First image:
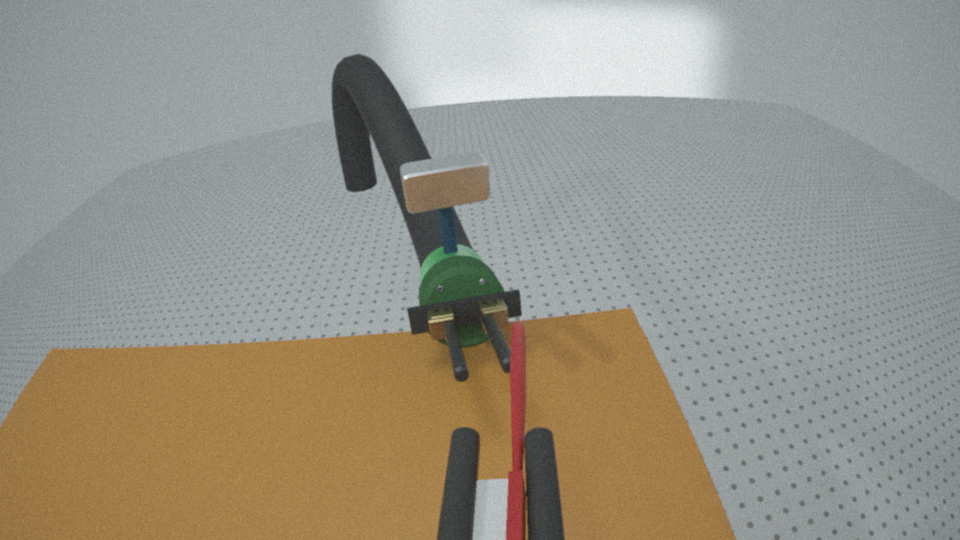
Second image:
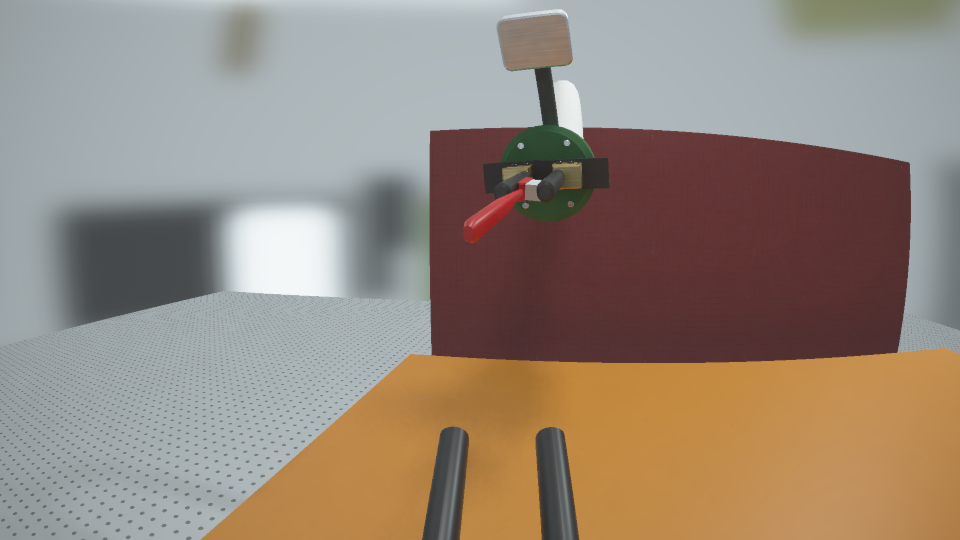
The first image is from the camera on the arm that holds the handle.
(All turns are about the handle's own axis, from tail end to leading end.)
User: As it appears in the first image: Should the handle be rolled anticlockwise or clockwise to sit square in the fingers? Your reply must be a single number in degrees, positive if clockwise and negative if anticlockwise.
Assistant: 8

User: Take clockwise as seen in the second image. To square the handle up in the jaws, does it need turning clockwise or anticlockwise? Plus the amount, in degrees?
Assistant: anticlockwise, 8°

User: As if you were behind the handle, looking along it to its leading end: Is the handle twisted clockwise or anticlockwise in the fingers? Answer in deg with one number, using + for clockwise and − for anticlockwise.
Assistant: -8
